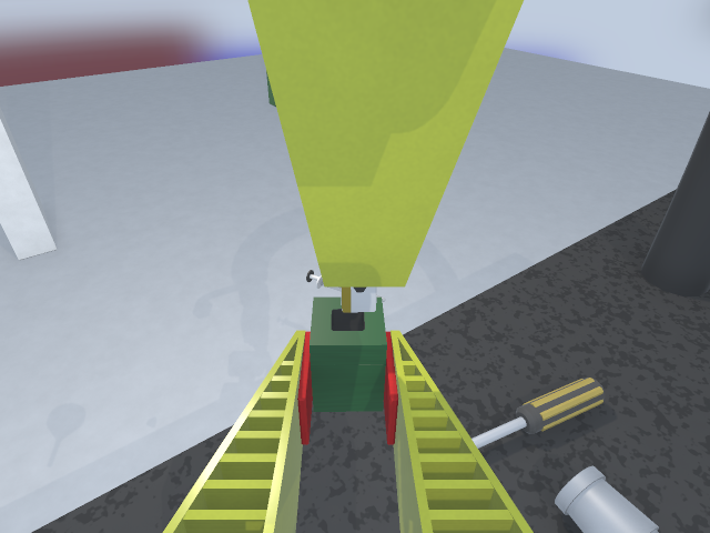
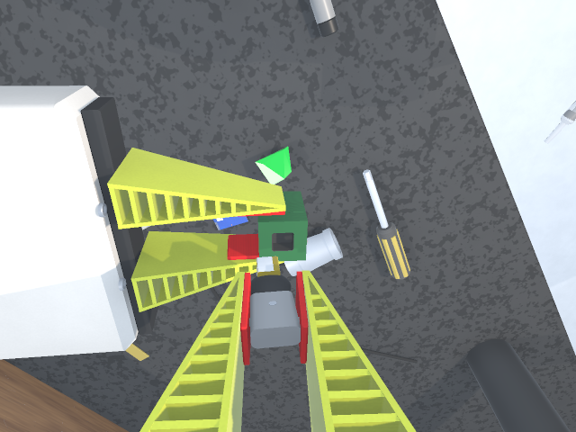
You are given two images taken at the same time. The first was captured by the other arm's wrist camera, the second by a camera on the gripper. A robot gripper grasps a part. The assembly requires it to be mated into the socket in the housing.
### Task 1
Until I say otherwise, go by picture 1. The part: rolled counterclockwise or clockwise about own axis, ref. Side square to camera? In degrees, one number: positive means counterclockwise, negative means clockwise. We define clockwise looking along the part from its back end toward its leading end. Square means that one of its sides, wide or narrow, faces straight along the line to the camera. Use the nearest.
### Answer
2
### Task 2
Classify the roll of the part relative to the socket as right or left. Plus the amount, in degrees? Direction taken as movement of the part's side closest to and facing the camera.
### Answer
right, 1°
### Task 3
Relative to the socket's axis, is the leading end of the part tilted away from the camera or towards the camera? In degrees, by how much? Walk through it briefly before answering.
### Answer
Leading end at [358, 302]
10 mm back along its center line: [358, 265]
If it were straight, that would be at [358, 267]
The difference has a component of 1.1 px away from the camera
At about 2.54 px/mm, that's 1.1 / 2.54 = 0.4 mm
Its back end leans asin(0.4 / 10) = 2° that way, so its leading end points towards the camera
So: towards, 2°
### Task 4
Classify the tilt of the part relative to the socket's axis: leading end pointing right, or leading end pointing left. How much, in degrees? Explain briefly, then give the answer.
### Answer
Leading end at [358, 302]
10 mm back along its center line: [358, 265]
If it were straight, that would be at [358, 267]
The difference has a component of 0.7 px left
At about 4.52 px/mm, that's 0.7 / 4.52 = 0.2 mm
Its back end leans asin(0.2 / 10) = 1° that way, so its leading end points right
So: right, 1°
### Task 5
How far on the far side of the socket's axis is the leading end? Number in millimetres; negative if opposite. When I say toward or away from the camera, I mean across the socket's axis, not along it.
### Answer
-6.4
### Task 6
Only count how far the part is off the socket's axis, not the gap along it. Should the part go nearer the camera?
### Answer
No
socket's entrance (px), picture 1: [347, 319]
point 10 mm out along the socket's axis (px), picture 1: [347, 288]
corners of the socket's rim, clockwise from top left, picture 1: [332, 309], [363, 309], [364, 330], [331, 330]
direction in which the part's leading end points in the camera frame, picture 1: [0.01, 0.85, 0.52]
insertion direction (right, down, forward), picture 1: [0.00, 0.83, 0.56]
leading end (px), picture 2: [267, 265]
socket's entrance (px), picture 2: [282, 242]
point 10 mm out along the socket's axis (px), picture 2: [284, 257]
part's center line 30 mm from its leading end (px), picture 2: [274, 327]
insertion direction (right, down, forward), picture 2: [-0.07, -0.51, 0.86]
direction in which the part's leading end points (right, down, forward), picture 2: [-0.11, -0.50, 0.86]
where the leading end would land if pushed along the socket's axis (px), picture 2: [266, 247]
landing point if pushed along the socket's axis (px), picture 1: [357, 336]
